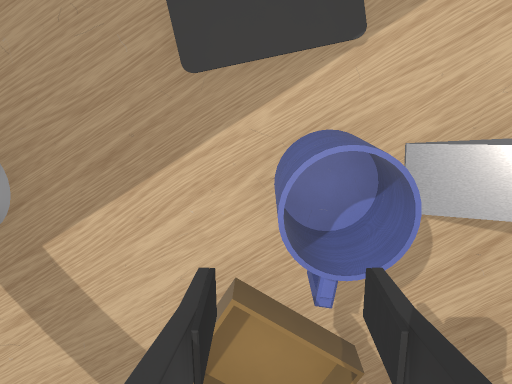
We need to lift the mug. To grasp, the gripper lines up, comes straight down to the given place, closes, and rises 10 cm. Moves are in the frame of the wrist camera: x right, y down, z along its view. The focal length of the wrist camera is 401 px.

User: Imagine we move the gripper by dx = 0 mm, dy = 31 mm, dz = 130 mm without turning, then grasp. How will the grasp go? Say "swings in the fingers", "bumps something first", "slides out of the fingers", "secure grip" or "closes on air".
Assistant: bumps something first

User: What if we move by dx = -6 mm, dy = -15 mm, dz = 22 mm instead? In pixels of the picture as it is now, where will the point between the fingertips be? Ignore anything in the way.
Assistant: (271, 246)

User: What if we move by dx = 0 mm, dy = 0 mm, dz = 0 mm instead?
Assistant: (289, 292)

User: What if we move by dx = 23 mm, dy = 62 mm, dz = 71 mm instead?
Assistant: (320, 368)

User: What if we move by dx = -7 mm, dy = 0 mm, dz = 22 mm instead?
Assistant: (270, 280)

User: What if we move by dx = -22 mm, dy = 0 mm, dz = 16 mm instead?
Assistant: (235, 282)

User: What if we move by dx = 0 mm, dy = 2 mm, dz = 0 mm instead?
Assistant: (289, 297)

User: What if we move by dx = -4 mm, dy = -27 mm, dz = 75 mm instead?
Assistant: (271, 213)

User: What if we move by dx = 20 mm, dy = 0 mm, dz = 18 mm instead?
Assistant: (330, 281)
